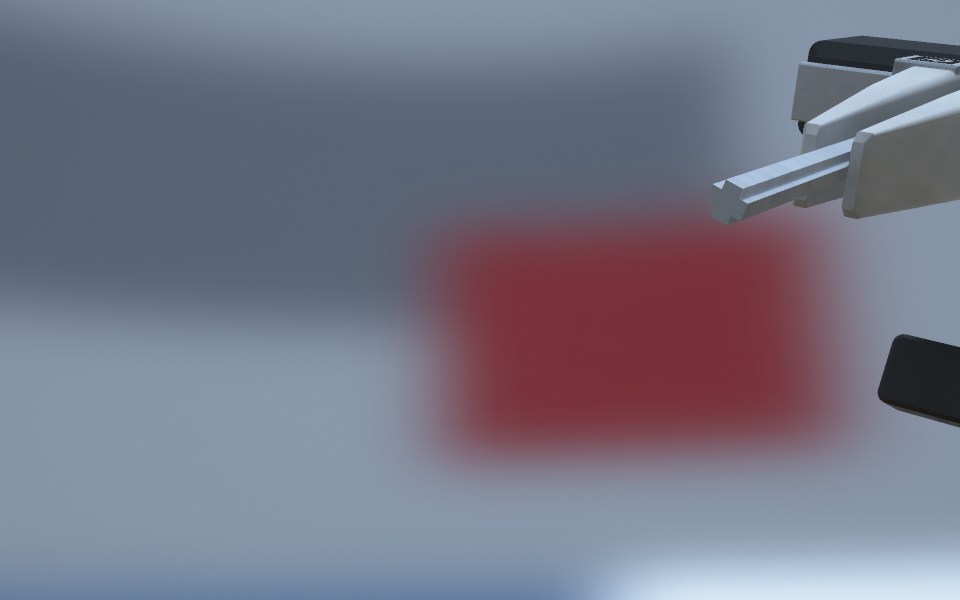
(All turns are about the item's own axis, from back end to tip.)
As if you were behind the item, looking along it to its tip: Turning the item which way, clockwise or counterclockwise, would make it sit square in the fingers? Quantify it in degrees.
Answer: 17 deg clockwise
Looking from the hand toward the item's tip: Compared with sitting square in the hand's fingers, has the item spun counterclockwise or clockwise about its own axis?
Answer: Counterclockwise
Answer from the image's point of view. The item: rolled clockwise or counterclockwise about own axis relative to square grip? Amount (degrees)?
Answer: 17 deg clockwise
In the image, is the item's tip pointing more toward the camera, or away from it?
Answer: Toward
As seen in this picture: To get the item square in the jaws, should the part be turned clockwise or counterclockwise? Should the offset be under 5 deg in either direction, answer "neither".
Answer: Counterclockwise
